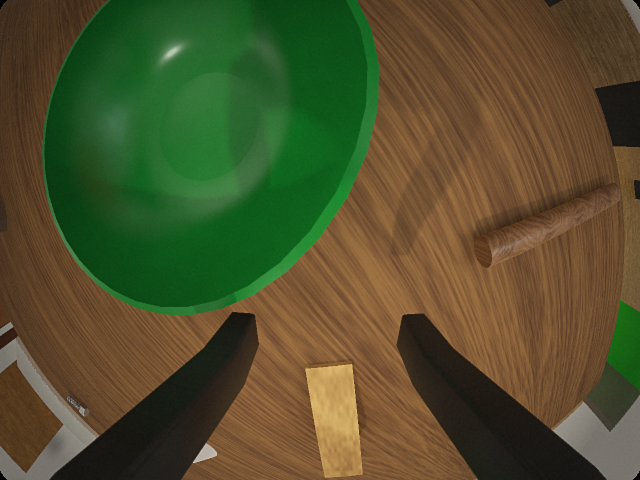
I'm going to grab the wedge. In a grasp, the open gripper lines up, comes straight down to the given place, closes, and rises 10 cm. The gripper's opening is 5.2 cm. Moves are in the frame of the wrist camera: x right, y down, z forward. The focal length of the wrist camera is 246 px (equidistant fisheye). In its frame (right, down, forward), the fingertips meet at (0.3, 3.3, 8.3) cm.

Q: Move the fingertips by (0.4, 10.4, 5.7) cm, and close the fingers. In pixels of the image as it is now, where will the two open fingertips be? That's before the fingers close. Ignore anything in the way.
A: (293, 429) and (365, 429)

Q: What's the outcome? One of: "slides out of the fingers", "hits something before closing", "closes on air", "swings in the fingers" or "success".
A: success

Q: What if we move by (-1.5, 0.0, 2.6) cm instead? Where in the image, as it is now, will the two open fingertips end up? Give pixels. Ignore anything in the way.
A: (240, 309) and (350, 313)
